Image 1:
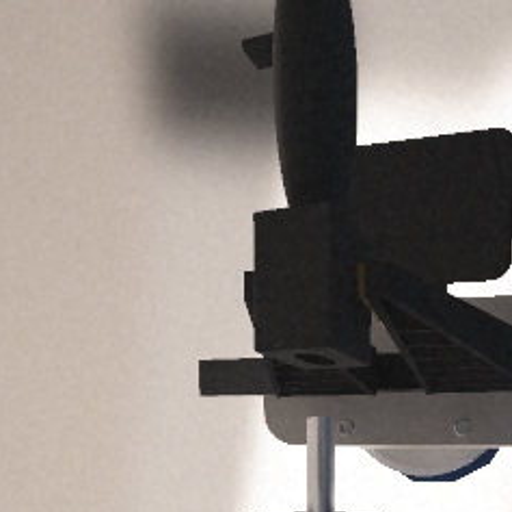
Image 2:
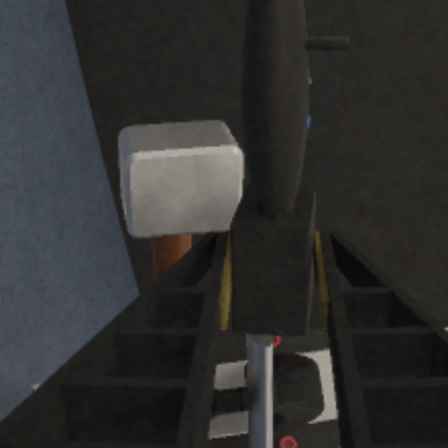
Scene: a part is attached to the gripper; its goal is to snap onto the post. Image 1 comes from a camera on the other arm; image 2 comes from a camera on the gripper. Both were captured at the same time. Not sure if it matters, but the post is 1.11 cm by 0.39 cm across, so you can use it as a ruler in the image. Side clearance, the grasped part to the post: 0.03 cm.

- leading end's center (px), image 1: (316, 359)
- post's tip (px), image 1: (321, 419)
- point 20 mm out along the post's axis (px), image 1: (322, 261)
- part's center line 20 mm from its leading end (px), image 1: (316, 212)
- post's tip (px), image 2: (259, 331)
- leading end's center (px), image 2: (275, 307)
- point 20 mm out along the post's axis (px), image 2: (258, 225)
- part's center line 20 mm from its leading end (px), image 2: (275, 189)
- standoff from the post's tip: 0.0089 m
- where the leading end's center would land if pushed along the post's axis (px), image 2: (275, 354)
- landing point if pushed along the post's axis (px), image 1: (315, 422)
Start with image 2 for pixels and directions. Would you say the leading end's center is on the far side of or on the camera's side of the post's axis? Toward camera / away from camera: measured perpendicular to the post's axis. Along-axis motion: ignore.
camera's side
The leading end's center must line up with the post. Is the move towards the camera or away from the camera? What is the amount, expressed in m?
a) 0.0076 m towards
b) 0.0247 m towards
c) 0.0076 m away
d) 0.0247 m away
c
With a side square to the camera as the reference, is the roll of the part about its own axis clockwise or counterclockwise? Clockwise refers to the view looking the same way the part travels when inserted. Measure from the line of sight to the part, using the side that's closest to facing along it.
clockwise
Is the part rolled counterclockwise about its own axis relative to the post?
no
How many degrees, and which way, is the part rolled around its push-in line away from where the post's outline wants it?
21° clockwise.
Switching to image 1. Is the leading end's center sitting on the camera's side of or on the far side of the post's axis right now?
far side
